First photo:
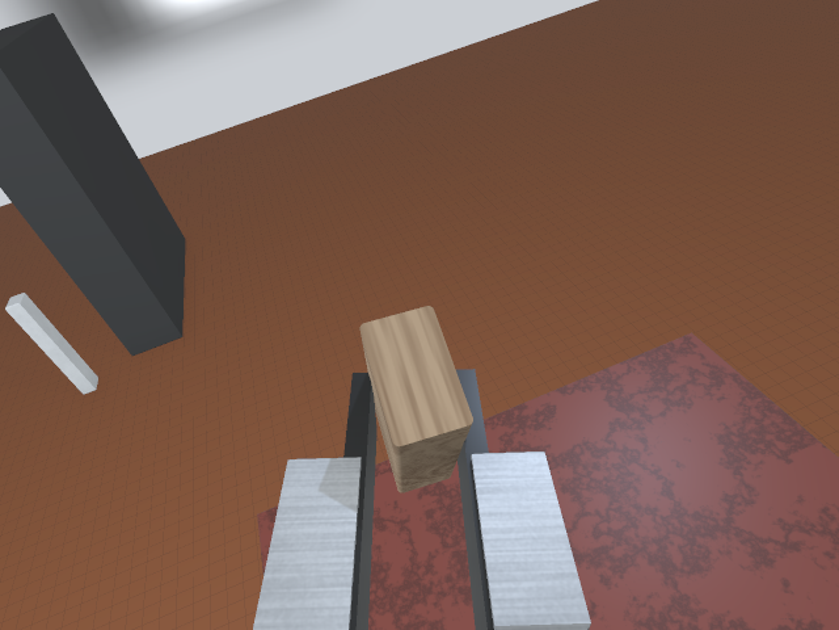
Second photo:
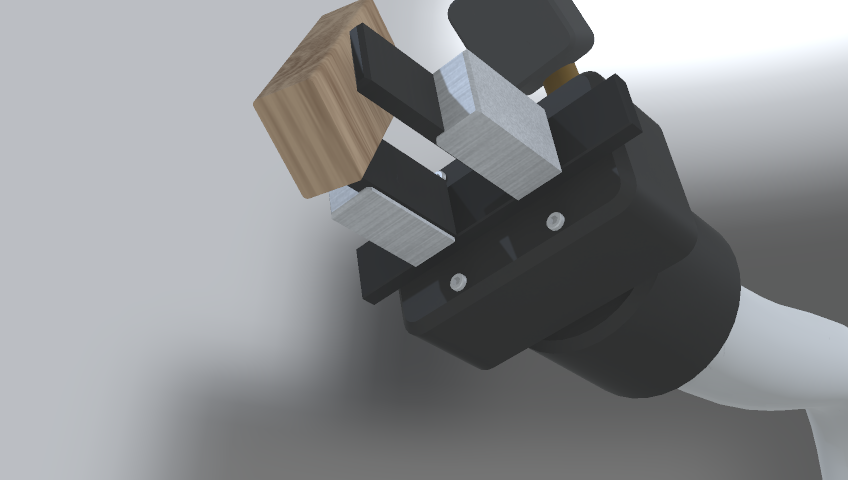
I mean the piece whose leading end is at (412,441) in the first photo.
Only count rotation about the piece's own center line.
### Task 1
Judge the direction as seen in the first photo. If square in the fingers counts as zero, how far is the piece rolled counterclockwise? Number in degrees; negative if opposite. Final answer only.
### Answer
15.4

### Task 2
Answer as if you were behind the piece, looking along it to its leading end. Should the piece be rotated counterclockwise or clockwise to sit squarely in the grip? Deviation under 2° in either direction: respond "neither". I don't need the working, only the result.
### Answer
clockwise
